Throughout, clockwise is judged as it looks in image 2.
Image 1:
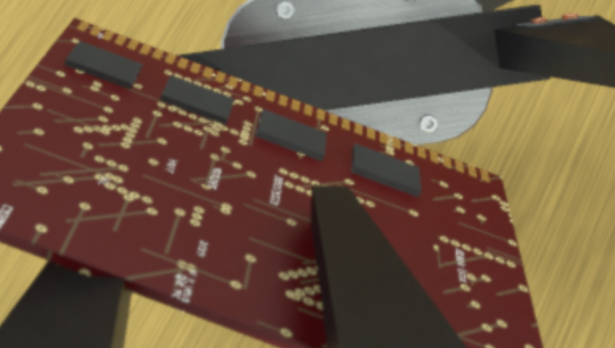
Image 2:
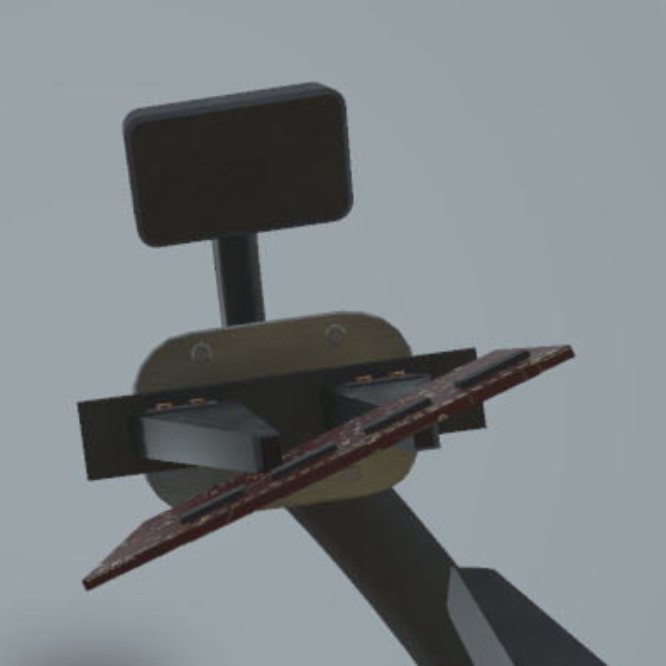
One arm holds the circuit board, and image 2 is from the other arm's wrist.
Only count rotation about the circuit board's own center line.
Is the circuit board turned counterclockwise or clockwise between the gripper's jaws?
Counterclockwise
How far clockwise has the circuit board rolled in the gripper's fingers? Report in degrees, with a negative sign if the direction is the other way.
-19
